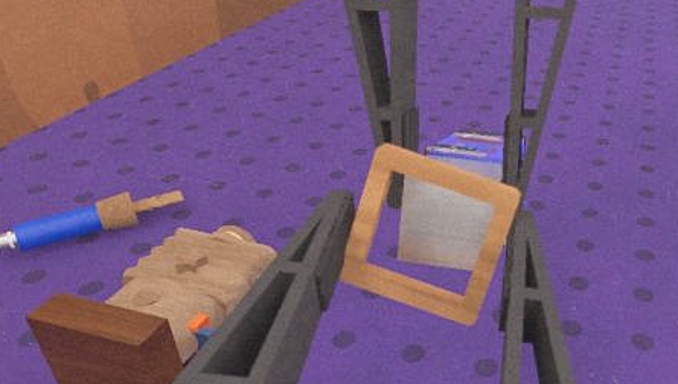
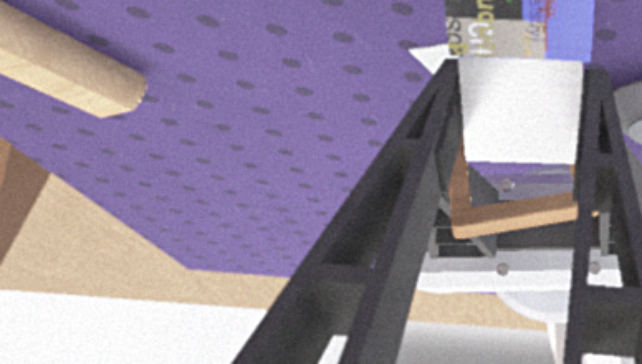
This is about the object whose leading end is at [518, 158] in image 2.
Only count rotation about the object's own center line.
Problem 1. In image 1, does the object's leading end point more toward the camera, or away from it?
away
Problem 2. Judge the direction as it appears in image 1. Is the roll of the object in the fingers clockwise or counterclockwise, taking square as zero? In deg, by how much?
clockwise, 12.7 deg
